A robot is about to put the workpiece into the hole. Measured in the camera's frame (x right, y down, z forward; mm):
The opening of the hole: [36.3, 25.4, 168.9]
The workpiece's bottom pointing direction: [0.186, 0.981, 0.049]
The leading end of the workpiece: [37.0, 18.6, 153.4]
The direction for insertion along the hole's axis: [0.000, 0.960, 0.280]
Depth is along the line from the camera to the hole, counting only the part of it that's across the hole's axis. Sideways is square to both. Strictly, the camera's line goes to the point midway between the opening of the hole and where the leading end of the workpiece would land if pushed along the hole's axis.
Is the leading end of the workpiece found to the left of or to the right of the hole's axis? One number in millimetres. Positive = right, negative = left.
+3.8

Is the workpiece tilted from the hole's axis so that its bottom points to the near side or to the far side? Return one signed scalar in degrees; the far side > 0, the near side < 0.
-10

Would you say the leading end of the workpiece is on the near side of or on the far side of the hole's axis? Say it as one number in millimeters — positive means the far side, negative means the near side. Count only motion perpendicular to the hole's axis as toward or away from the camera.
-12.4

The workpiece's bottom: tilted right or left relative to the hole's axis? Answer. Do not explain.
right
